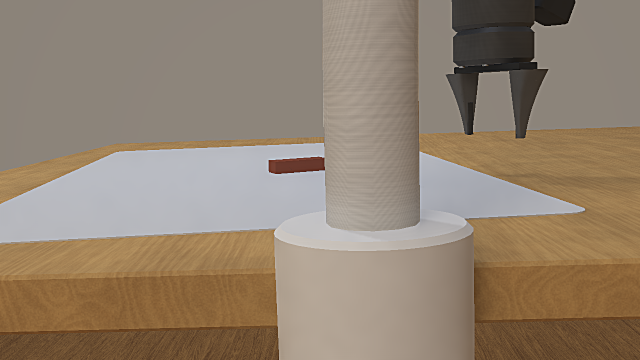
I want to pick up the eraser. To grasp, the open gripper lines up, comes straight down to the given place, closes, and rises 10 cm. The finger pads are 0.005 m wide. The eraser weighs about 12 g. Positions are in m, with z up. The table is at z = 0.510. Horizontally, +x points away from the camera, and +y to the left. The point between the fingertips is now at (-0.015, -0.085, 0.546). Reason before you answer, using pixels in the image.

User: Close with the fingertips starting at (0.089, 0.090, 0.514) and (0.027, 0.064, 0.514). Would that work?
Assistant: Open fingertips: (296, 166) and (322, 172)
Their height above the table: 0.004 m
Way in: a finger hits the eraser at (298, 158).
Answer: No
